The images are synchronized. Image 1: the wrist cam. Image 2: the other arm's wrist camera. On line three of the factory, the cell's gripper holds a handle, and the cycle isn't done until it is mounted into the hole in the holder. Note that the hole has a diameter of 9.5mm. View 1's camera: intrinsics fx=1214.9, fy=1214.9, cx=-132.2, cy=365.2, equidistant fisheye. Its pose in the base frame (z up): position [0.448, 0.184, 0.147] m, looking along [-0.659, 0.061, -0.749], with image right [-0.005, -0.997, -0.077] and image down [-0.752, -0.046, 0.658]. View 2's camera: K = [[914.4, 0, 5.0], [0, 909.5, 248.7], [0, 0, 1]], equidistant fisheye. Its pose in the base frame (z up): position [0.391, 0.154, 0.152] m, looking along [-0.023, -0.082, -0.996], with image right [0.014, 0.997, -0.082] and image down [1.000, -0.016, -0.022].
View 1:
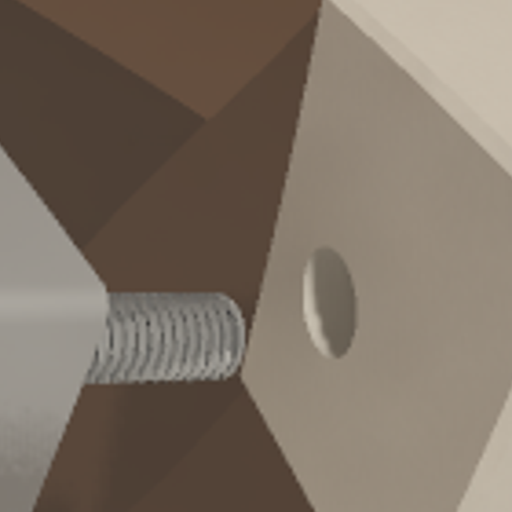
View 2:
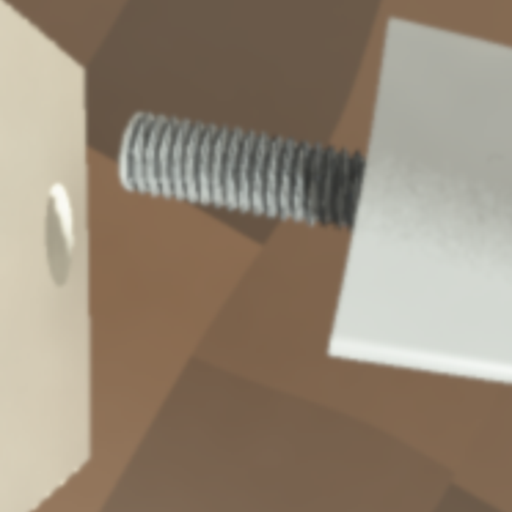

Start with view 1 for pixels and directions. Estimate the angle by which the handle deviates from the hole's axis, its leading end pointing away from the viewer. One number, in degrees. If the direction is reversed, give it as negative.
14

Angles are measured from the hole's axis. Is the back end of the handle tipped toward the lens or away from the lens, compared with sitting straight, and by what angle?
Toward the lens, 14°

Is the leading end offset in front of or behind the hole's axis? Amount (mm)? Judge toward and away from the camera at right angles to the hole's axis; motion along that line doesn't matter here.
10.5 mm behind

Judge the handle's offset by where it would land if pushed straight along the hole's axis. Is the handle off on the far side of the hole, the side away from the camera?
Yes

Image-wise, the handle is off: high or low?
Low

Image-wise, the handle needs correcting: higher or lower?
Higher

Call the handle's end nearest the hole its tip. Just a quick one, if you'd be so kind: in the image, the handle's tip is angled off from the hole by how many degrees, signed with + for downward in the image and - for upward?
+5°

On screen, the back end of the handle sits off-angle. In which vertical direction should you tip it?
Down
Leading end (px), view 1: [220, 336]
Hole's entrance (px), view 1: [328, 303]
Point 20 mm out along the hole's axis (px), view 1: [106, 326]
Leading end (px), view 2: [133, 150]
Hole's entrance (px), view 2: [59, 235]
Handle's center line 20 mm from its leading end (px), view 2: [336, 187]
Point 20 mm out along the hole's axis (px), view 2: [281, 230]
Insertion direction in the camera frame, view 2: [-0.95, 0.02, 0.31]
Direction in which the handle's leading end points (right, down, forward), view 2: [-0.88, -0.20, 0.42]
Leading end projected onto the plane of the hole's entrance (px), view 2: [75, 153]
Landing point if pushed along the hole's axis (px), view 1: [277, 330]
